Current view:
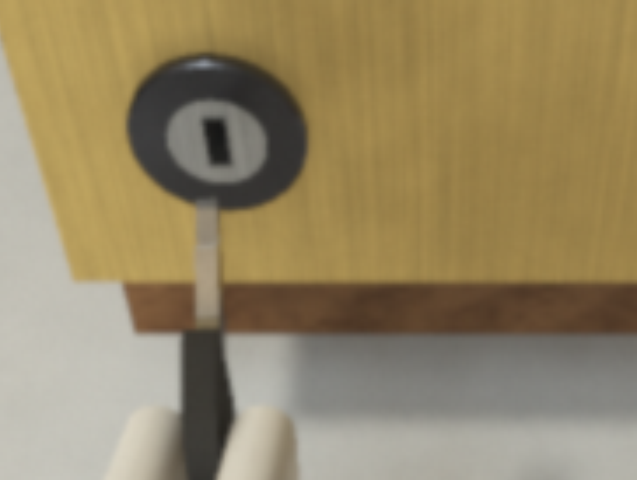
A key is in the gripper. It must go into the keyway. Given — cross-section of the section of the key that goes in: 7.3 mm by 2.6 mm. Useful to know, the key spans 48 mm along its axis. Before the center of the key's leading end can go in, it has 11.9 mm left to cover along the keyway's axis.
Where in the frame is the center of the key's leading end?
(208, 205)
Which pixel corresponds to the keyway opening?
(217, 142)
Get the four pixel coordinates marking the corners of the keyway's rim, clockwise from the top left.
(200, 117), (225, 117), (233, 166), (209, 166)
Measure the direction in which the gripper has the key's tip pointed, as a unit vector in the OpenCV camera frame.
[-0.11, -0.83, 0.55]
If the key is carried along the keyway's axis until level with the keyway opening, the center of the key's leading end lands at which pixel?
(218, 147)
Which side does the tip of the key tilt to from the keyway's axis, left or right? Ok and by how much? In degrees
left, 8°
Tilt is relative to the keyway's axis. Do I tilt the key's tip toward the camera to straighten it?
No.
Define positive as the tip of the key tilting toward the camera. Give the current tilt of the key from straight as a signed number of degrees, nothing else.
3
